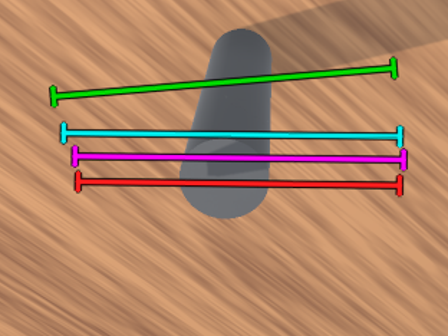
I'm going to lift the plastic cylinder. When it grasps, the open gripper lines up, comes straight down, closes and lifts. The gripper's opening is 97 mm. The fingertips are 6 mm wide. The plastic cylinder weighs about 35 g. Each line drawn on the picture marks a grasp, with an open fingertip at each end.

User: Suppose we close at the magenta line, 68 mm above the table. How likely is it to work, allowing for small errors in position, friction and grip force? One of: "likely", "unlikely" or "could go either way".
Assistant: likely
